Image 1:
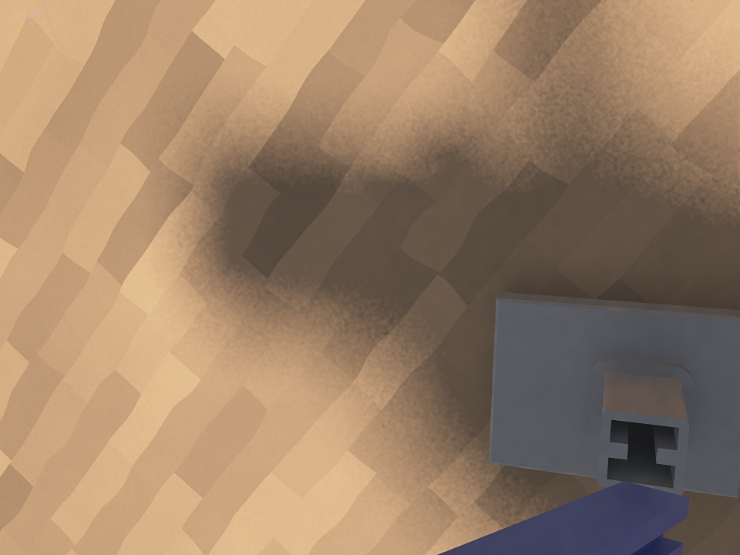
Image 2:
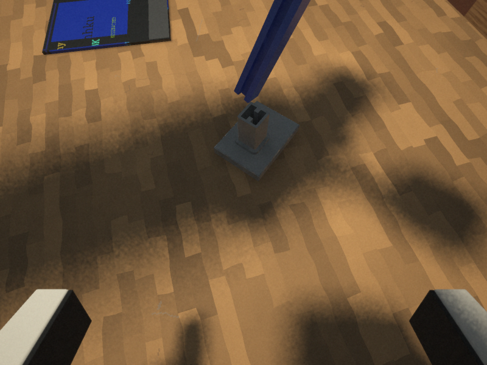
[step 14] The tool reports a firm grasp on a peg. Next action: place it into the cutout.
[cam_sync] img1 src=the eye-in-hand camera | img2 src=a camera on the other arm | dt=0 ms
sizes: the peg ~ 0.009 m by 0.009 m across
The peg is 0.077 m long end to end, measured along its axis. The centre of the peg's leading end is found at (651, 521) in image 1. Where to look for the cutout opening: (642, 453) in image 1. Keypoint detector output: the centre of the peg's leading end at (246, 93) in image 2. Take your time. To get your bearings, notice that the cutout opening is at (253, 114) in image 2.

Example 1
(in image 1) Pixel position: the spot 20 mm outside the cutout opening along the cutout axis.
(645, 512)
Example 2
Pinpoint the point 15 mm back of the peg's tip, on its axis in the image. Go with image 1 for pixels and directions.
(617, 541)
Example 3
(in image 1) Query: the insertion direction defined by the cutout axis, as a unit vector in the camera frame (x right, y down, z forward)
[0.30, -0.17, 0.94]
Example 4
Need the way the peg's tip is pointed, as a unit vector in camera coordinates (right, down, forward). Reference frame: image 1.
[0.57, 0.09, 0.82]
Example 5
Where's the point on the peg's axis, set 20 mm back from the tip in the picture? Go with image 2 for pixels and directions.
(263, 57)
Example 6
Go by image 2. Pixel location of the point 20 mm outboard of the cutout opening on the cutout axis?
(255, 86)
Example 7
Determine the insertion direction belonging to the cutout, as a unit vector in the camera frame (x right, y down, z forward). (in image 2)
[0.00, 0.41, 0.91]
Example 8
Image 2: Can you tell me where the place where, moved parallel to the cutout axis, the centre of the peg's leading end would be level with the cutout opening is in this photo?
(245, 112)
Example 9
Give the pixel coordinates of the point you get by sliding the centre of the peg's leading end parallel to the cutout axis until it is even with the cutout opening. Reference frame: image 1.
(648, 480)
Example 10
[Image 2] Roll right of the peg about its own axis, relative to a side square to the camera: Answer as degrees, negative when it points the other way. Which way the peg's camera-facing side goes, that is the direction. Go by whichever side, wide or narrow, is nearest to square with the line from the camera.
-18
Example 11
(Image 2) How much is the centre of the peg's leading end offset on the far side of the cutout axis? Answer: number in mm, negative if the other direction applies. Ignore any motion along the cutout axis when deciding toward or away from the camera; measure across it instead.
1.3
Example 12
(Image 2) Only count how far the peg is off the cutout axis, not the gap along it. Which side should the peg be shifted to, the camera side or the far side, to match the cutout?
The camera side, 1.3 mm.
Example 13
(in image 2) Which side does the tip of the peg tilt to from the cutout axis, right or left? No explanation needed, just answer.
Left
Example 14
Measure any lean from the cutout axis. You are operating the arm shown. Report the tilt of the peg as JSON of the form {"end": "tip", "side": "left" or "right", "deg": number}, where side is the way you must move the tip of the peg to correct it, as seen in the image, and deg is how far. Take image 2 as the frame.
{"end": "tip", "side": "right", "deg": 21}
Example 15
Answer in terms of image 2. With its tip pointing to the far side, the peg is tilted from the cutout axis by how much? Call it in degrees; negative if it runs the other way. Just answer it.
-8
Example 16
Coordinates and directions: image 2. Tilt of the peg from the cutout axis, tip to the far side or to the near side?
Near side
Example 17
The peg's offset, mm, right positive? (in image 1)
0.7 mm
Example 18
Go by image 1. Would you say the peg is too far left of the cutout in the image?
No
